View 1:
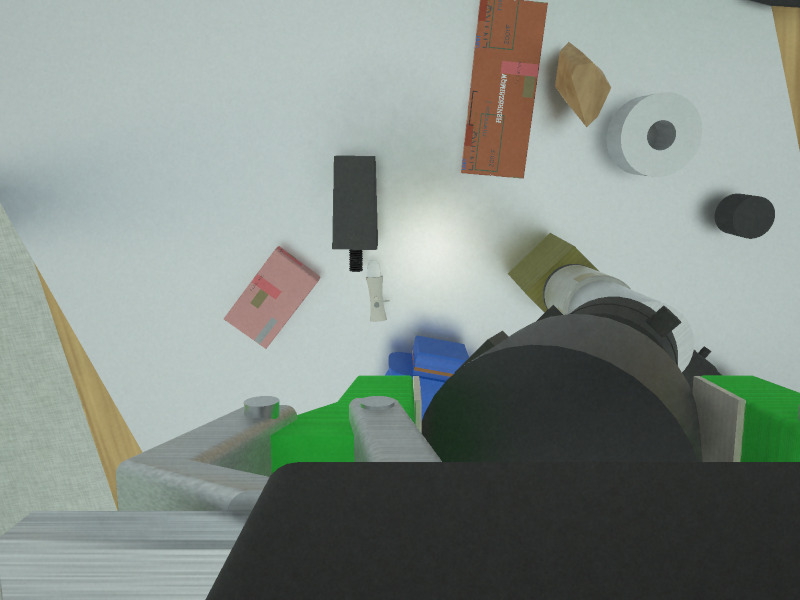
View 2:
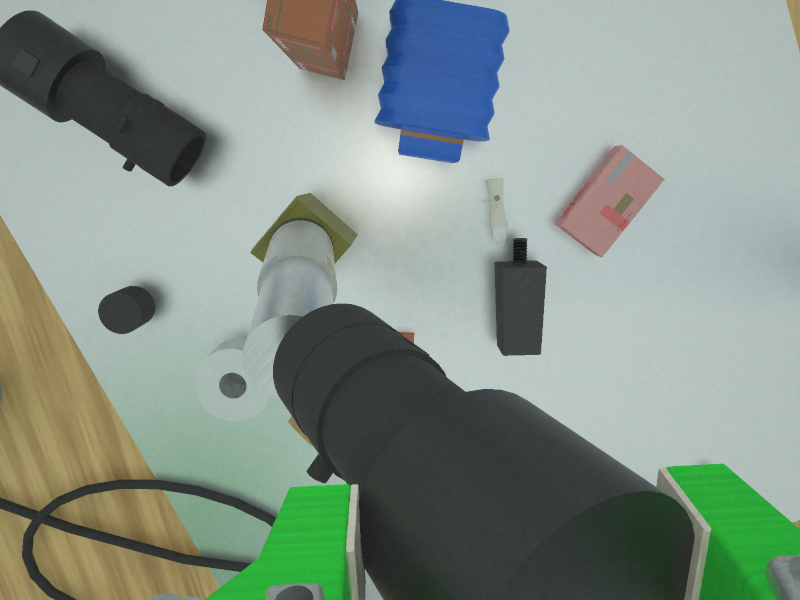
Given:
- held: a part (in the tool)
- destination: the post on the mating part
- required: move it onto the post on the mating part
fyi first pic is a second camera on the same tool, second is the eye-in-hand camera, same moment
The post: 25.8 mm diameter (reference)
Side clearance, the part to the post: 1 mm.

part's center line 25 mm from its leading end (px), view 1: (602,374)
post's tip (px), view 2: (291,358)
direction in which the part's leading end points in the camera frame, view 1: [0.43, -0.12, 0.89]
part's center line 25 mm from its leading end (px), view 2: (374,404)
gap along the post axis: 8 mm
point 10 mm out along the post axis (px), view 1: (659,352)
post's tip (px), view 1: (648,344)
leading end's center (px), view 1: (613,354)
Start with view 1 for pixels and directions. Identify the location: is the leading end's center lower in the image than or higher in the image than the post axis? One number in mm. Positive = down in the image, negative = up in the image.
1
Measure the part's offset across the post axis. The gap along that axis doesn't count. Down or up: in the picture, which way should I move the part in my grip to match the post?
up
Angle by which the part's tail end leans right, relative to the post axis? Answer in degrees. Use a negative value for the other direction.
-19
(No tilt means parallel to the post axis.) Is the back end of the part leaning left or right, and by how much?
Left, 19°
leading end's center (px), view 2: (334,363)
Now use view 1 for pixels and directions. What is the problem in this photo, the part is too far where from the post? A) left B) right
A
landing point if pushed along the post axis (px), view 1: (606,348)
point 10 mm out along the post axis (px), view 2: (289,375)
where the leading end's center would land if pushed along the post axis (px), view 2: (333,350)
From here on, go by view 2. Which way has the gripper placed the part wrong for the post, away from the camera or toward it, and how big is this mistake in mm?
Toward the camera, 3 mm.
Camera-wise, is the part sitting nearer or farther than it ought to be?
nearer
